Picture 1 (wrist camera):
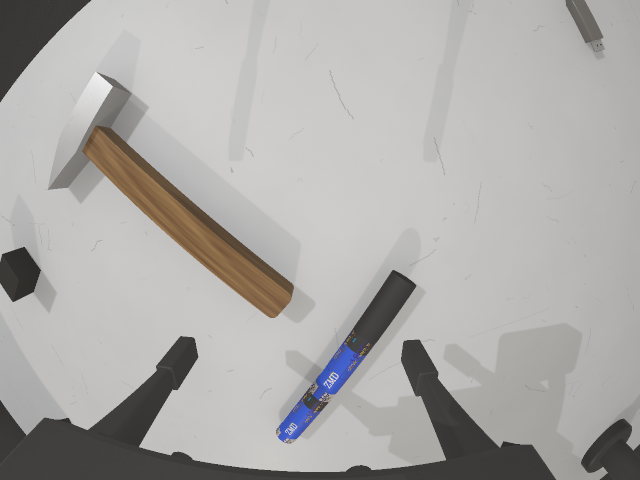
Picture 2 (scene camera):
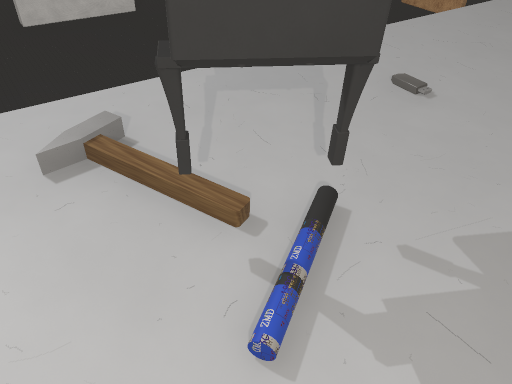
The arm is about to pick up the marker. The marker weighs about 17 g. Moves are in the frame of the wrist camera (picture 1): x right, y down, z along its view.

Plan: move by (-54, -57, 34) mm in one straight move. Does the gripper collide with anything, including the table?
No.
